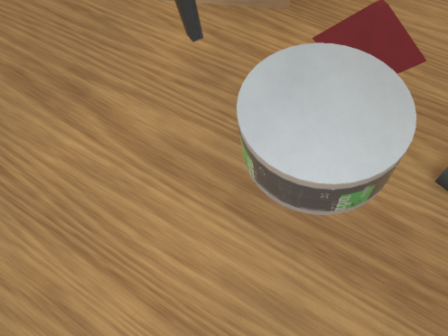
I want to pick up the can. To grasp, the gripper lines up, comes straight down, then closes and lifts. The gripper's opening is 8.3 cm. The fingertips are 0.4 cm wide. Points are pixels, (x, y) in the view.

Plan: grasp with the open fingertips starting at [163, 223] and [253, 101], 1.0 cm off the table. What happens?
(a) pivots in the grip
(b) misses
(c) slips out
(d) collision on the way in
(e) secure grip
d
